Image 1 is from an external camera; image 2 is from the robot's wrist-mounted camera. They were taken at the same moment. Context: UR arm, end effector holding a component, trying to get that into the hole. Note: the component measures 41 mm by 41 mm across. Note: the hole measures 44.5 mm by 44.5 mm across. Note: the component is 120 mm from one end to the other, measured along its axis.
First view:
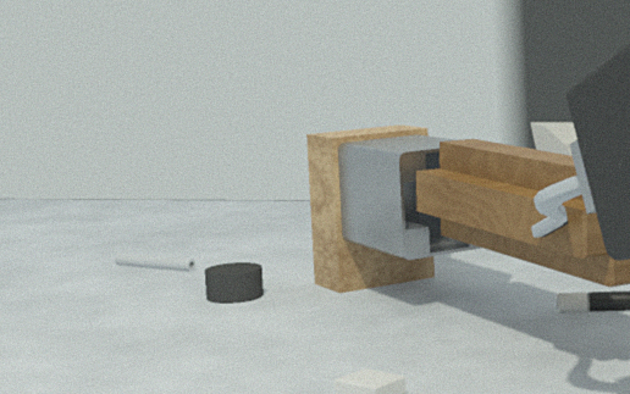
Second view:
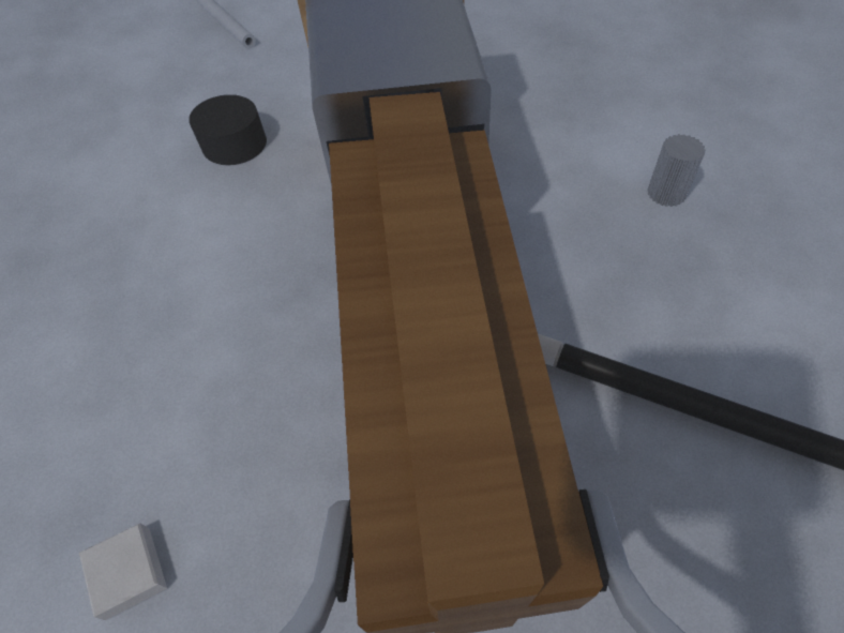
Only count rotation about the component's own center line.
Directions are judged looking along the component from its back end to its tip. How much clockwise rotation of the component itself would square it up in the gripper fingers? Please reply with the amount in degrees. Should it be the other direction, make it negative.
-2
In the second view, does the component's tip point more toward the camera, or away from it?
Away
